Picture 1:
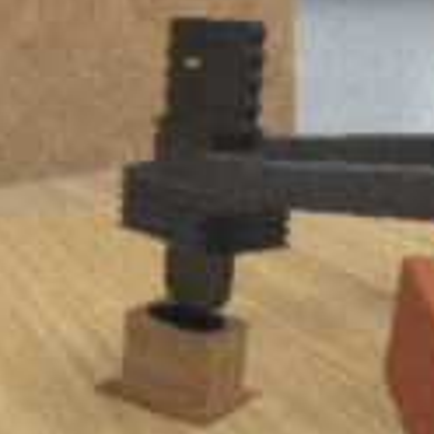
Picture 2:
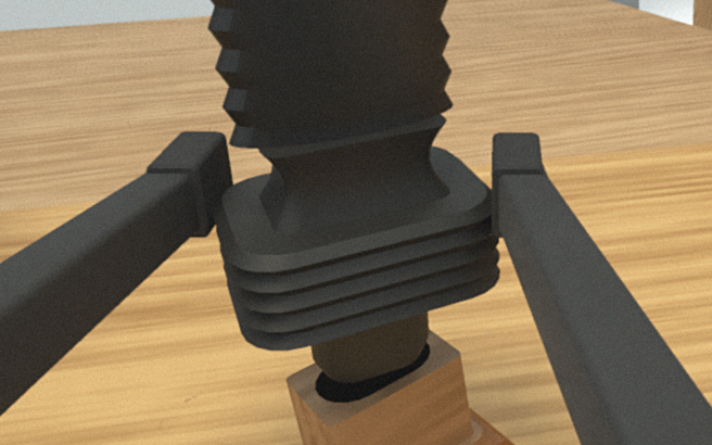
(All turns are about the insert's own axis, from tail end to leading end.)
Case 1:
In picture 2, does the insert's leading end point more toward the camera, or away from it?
away
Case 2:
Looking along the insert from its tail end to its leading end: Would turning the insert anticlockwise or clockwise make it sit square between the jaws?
clockwise
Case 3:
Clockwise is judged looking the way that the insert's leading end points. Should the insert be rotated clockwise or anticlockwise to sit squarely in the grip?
clockwise
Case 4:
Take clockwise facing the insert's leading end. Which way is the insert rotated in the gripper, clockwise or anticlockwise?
clockwise
